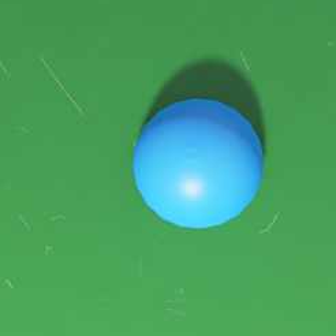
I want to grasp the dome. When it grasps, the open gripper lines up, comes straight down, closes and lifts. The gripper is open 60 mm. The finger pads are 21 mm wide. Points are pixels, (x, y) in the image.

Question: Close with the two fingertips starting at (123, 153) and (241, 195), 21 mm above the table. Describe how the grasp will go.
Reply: It slips out of the fingers as they lift.
